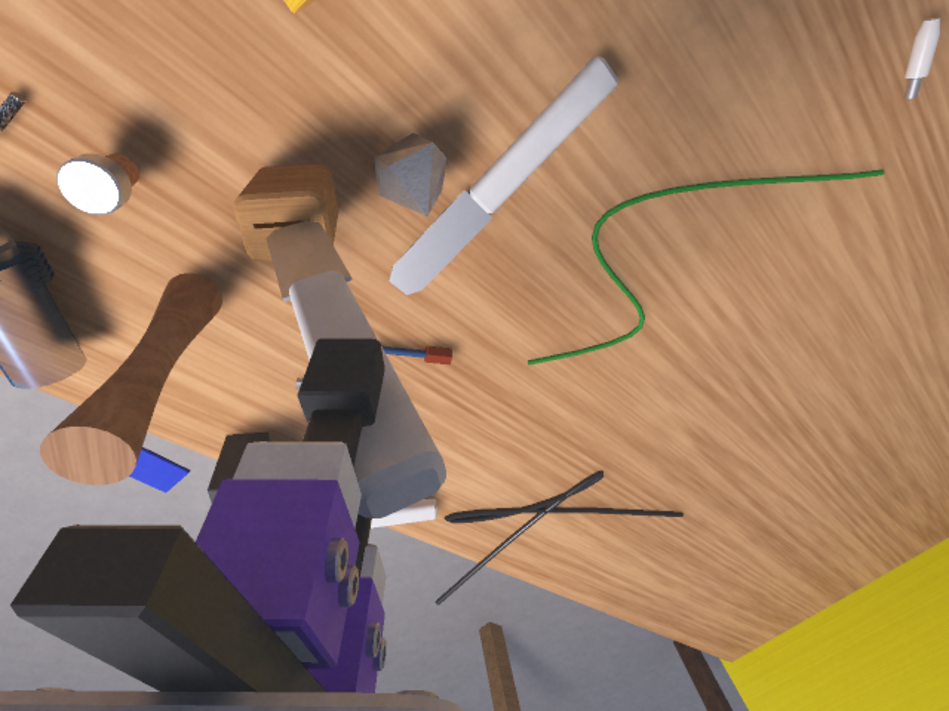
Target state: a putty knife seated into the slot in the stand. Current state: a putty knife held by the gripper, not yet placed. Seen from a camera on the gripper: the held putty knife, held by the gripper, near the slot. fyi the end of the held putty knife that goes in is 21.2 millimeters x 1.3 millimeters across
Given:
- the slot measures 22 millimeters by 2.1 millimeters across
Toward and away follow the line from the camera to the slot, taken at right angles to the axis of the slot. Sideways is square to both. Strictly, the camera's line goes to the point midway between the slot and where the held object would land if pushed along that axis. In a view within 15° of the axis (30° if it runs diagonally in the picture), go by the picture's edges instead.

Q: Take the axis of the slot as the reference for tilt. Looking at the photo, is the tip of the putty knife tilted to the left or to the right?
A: To the left.
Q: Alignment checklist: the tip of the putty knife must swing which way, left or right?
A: right
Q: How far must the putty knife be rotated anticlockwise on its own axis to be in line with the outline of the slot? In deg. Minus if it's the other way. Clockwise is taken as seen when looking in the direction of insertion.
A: -8
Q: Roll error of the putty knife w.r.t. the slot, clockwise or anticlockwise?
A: Anticlockwise
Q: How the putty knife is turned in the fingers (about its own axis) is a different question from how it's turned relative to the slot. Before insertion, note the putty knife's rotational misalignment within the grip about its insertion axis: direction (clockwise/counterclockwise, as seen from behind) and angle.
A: Counterclockwise, 4°
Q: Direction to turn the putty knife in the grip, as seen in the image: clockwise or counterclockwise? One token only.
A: clockwise
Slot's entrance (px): (282, 224)
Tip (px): (291, 225)
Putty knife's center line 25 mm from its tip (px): (300, 246)
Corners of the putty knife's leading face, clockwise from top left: (274, 229), (307, 220), (307, 221), (275, 230)
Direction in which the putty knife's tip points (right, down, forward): [-0.42, -0.51, 0.75]
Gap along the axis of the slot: 1.7 mm
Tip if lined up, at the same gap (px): (281, 225)
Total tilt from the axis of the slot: 14°
